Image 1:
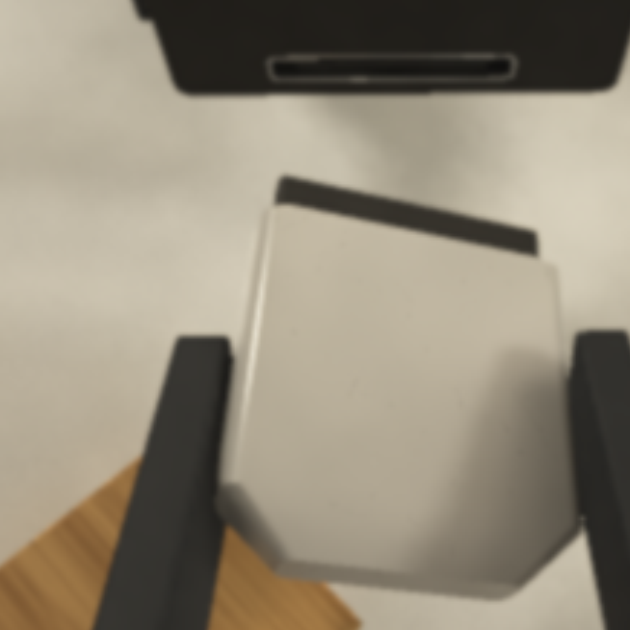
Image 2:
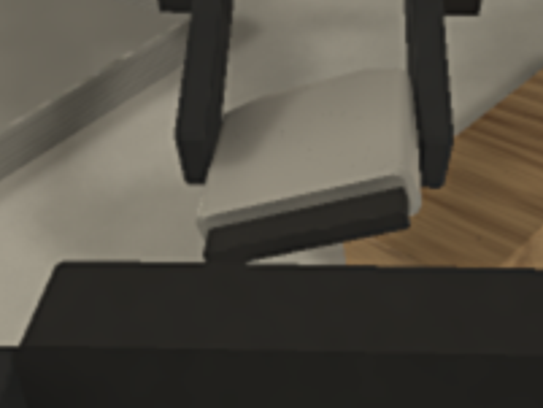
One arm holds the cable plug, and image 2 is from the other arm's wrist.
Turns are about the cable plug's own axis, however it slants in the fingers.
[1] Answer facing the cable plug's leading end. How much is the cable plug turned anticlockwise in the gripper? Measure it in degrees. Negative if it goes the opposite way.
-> 18
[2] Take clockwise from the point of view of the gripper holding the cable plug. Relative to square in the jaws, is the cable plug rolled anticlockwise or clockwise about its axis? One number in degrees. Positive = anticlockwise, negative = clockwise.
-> -18
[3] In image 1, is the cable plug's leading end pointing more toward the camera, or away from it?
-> Away
